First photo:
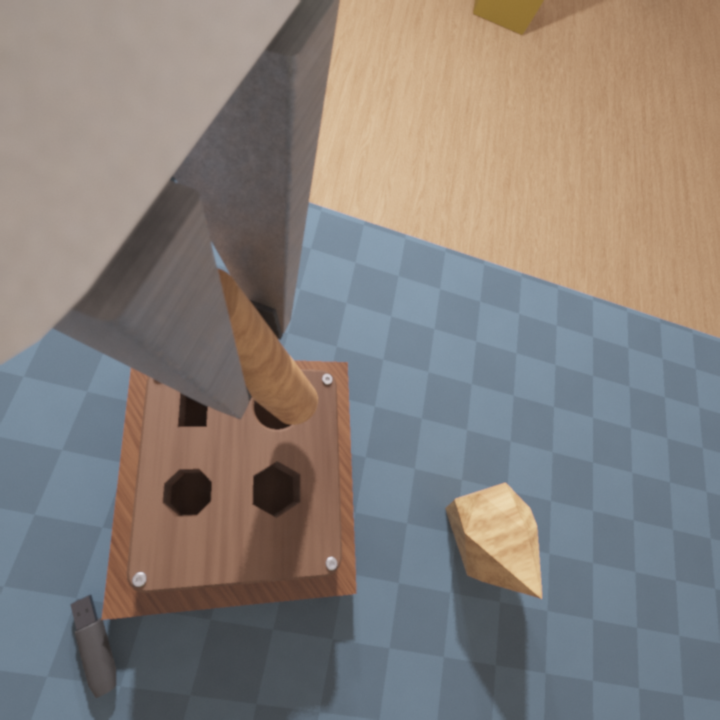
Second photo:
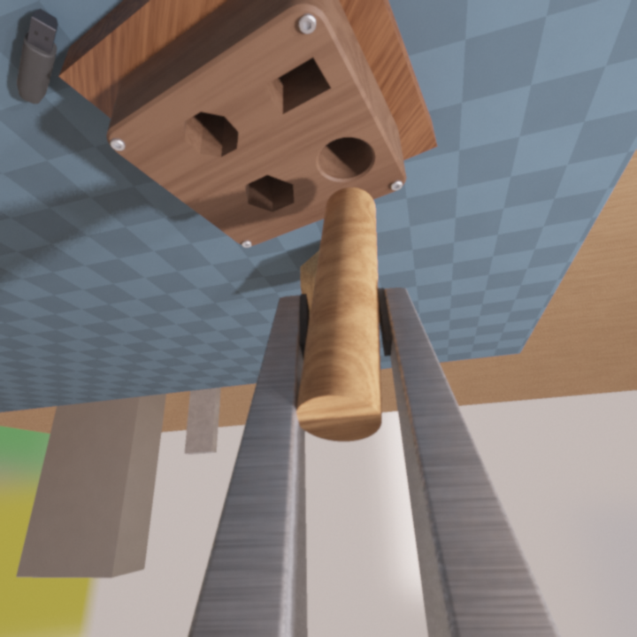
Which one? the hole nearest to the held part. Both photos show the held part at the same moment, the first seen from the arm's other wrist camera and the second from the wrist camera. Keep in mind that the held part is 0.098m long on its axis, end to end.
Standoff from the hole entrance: 21.2 mm

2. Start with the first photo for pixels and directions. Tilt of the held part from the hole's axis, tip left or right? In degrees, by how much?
22 deg right
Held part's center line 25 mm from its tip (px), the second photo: (348, 245)
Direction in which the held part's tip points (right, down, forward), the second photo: [0.09, -0.69, 0.72]
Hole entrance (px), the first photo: (277, 405)

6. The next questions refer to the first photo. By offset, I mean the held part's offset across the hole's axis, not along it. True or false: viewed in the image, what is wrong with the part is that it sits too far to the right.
True
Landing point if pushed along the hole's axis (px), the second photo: (346, 171)
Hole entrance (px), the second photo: (345, 160)
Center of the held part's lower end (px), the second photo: (350, 210)
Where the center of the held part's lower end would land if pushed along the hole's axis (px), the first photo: (289, 410)

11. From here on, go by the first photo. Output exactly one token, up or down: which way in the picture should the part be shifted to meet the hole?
up
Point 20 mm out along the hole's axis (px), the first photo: (281, 397)

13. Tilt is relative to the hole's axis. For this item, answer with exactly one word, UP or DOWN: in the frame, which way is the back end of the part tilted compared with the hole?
UP
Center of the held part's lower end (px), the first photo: (295, 401)
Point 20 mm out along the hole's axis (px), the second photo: (349, 197)
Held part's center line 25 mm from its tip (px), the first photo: (279, 385)

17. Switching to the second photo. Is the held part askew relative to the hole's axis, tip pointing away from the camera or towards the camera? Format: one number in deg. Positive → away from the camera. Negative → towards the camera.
21

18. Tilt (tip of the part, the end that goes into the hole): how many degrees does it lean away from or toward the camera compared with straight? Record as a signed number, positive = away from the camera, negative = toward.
21°
